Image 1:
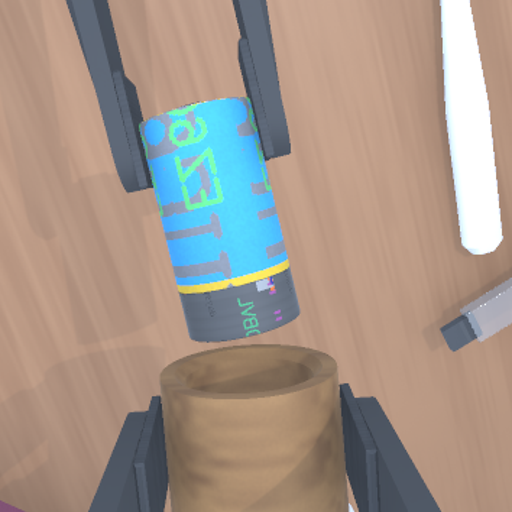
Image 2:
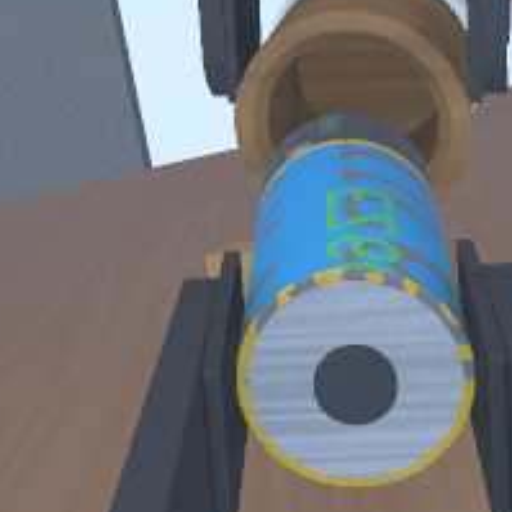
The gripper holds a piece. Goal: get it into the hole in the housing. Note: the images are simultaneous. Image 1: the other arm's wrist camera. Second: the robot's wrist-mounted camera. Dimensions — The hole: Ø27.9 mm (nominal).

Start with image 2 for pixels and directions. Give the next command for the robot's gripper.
Swing the piece's back end 8° left and 3° to the far side, pivoting on its leading end. Shift the piece 3 mm left and 7 mm to the near side. Then push it straight in.
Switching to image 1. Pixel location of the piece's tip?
(244, 324)
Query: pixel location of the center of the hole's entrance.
(247, 367)
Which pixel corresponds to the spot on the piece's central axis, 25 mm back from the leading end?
(219, 218)
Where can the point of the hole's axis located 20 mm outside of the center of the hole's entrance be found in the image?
(239, 276)
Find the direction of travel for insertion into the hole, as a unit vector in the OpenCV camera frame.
[0.09, 1.00, 0.03]
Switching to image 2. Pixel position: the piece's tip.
(346, 193)
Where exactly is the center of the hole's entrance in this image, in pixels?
(350, 127)
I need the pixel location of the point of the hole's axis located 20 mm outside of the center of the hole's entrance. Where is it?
(332, 176)
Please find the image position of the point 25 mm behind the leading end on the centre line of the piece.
(350, 271)
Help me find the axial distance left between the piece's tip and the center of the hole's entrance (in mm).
8 mm
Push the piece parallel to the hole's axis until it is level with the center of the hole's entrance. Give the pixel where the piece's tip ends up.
(352, 174)
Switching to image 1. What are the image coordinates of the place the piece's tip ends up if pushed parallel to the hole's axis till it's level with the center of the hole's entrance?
(247, 357)
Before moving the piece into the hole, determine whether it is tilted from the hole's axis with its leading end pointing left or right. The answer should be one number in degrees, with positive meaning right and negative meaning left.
9
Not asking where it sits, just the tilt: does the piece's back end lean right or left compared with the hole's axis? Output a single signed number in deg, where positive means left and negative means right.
9
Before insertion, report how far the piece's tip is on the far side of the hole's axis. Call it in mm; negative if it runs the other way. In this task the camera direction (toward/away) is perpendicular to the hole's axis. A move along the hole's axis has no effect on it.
8
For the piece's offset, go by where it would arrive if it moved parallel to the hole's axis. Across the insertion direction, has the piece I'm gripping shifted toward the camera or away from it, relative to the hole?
It has shifted away from the camera.
